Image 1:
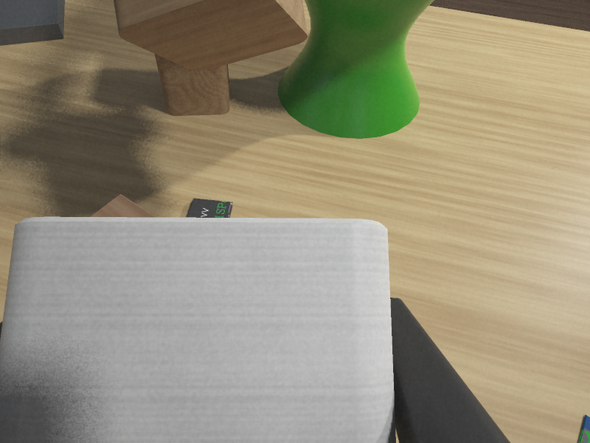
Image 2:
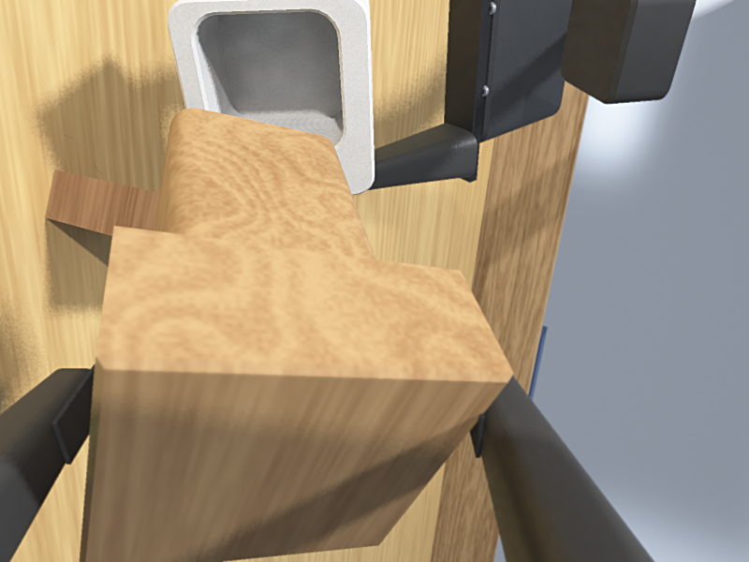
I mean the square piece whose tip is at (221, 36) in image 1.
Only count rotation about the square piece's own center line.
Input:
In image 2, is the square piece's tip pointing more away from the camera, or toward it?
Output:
away

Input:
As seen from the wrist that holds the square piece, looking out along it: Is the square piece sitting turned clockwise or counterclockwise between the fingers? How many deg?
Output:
20.8 deg clockwise

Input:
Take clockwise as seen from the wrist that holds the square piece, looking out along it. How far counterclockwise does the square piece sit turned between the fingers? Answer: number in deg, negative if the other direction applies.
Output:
-20.8
